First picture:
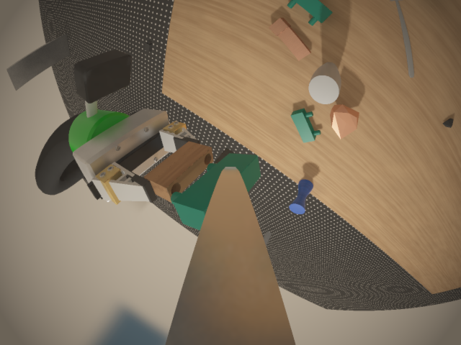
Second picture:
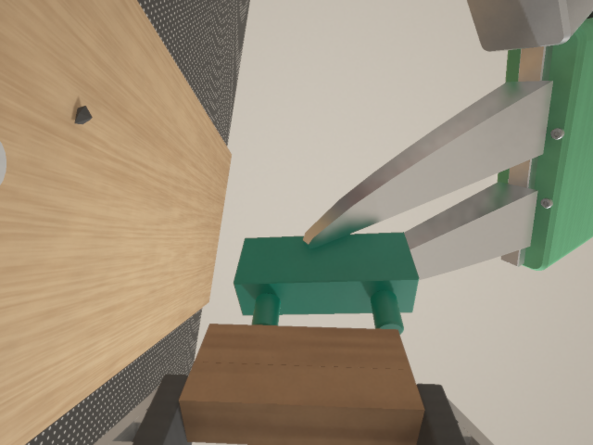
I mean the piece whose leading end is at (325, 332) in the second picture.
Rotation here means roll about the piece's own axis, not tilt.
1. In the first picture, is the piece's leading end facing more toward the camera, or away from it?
Away
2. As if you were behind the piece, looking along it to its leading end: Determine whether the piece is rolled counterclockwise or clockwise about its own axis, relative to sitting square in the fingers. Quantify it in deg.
6° counterclockwise
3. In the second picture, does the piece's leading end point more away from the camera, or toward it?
Toward
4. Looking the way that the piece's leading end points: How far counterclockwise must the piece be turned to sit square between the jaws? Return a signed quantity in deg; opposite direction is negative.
-6
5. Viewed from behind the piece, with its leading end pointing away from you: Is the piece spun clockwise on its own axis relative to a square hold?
No
